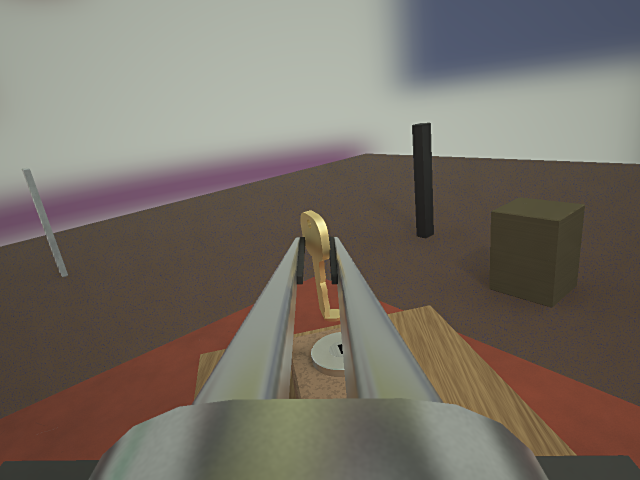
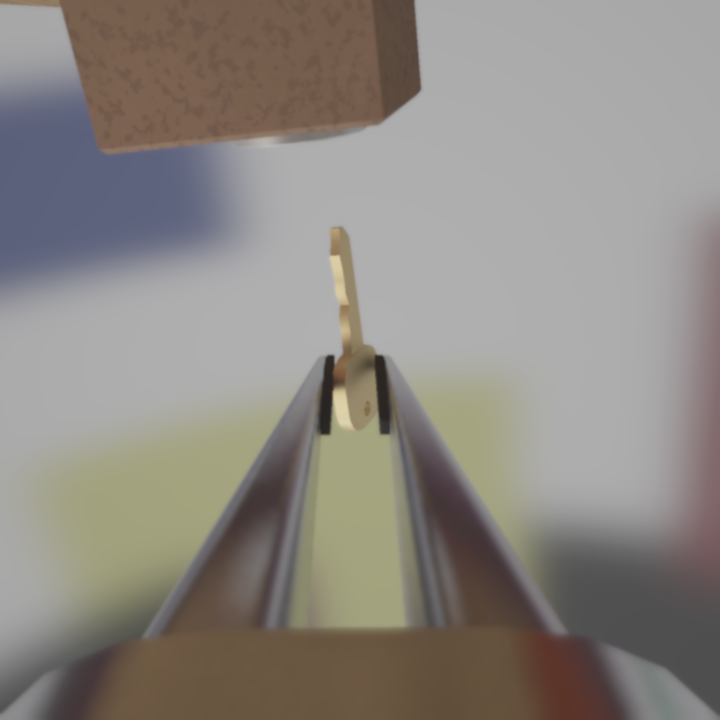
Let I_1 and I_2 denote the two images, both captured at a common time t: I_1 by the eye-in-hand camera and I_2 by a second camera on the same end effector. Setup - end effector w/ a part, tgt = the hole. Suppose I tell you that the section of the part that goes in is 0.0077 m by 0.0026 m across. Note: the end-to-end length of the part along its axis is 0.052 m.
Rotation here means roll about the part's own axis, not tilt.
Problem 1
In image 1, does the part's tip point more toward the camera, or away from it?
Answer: away
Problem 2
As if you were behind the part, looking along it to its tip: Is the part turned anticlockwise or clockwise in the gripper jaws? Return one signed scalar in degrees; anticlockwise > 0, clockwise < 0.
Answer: 25.7
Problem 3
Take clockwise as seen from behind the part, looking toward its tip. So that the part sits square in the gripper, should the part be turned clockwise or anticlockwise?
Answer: clockwise
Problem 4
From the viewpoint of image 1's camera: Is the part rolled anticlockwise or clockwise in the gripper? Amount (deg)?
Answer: 25.7 deg anticlockwise
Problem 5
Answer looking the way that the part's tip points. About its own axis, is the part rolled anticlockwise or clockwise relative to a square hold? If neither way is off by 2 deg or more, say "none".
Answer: anticlockwise
